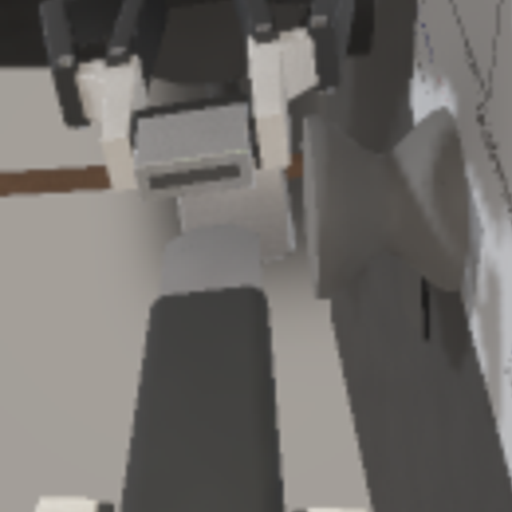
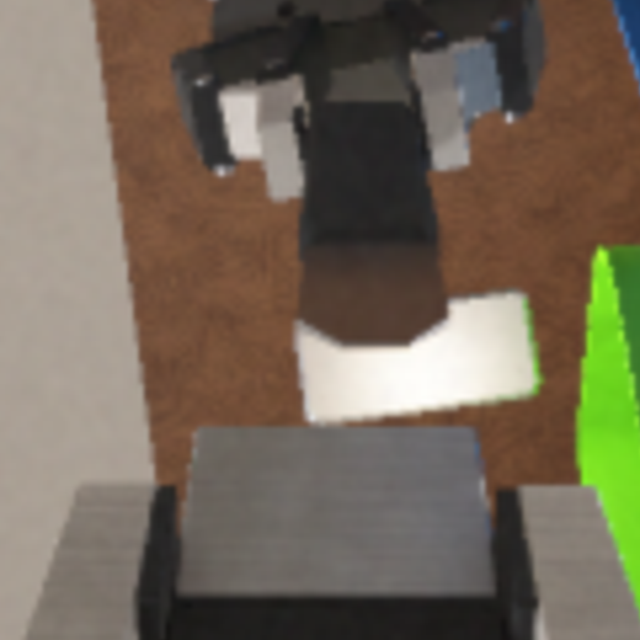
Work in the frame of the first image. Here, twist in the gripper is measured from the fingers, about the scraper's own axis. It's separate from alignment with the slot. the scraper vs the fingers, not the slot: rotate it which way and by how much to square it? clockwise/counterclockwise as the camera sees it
clockwise, 10°
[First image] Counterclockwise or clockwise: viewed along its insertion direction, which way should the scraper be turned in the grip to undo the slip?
It should be turned clockwise in the grip.
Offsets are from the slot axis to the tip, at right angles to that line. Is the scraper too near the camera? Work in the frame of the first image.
Yes
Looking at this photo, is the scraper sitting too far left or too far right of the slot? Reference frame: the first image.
It's sitting too far right.
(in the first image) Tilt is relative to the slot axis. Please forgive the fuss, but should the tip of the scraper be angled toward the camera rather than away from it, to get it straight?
Yes
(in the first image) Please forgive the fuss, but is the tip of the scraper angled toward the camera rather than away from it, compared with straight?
No
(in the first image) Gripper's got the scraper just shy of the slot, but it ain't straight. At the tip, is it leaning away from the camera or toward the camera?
Away
